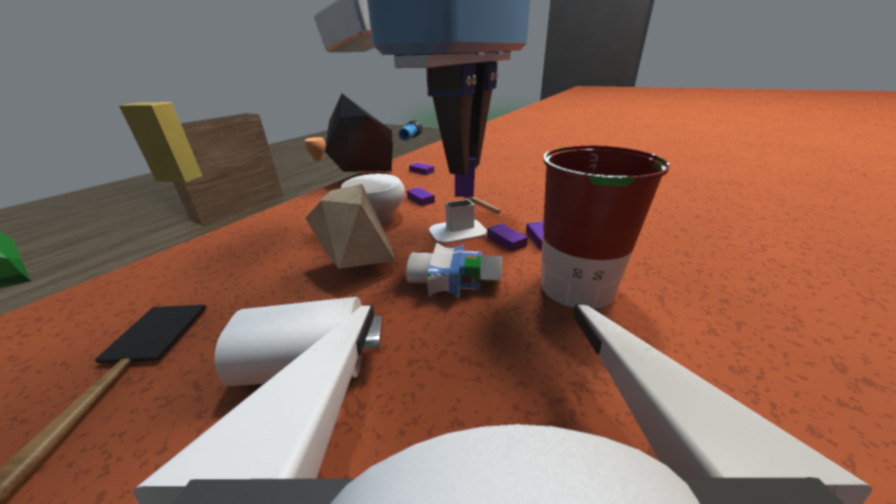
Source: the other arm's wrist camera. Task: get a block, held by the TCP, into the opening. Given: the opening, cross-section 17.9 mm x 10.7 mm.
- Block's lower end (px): (464, 195)
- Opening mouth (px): (459, 203)
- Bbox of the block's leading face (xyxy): [454, 193, 474, 197]
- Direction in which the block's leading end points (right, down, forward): [0.00, 0.86, 0.50]
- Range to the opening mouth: 26.8 cm
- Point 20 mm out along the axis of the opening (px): (459, 179)
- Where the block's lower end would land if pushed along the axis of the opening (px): (464, 202)
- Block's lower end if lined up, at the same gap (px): (459, 196)
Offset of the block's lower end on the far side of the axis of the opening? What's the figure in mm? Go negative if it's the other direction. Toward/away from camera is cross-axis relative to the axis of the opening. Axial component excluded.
1.8
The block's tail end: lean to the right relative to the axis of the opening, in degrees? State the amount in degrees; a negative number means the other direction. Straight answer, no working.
2
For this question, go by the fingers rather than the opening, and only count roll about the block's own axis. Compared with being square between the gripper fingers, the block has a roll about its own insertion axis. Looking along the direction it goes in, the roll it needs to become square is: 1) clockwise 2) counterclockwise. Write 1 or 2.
1
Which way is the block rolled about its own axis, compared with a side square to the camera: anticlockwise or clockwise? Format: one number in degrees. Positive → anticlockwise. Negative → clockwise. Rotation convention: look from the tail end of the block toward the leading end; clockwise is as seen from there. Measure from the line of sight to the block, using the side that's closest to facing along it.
2
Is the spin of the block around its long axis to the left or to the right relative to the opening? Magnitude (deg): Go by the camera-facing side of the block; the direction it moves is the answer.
Left, 20°
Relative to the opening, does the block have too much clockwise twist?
Yes.
